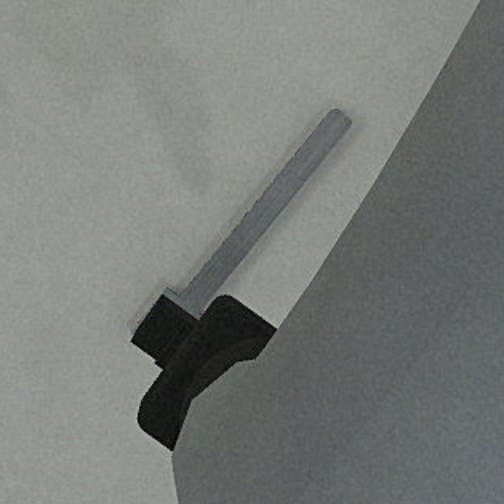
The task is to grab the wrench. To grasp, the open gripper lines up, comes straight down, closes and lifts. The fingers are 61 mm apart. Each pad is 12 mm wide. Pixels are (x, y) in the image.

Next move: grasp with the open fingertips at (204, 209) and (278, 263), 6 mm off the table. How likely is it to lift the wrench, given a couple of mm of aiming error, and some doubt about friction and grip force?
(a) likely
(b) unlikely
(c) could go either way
a
